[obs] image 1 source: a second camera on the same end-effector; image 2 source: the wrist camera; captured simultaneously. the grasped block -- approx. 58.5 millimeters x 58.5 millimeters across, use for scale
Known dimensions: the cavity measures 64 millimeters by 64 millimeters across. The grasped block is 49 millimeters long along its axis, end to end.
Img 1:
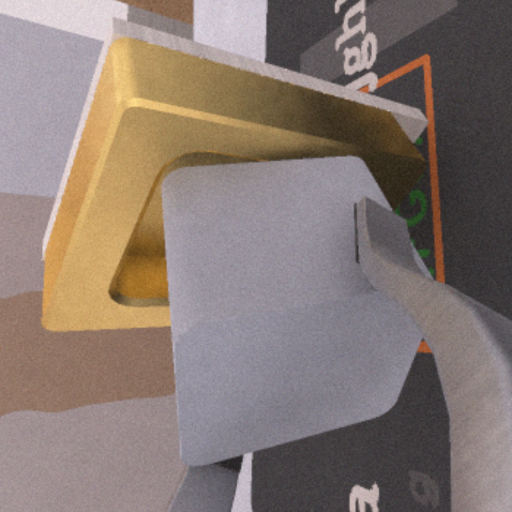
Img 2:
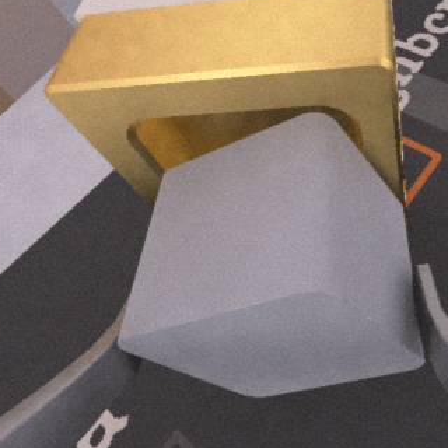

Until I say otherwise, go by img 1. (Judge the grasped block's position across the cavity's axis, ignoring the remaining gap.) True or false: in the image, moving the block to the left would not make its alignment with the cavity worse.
True

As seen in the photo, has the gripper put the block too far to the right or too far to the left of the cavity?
It has put it too far to the right.

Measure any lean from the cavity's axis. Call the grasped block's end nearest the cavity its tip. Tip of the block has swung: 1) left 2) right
2

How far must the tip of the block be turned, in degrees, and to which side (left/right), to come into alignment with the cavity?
1.9 degrees, left

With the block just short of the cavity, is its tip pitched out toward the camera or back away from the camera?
Back away from the camera

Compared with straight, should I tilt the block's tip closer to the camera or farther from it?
Closer to the camera.

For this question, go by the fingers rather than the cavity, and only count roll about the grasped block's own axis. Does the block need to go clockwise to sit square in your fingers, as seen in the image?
Yes

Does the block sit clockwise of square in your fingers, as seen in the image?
No

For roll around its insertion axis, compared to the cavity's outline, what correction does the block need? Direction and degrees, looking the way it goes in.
Clockwise 19.6°

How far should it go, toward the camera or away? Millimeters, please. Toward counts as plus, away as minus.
-4.8 mm

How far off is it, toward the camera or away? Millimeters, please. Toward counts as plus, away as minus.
+4.8 mm

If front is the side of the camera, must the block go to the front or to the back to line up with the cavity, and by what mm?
To the back, 4.8 mm.
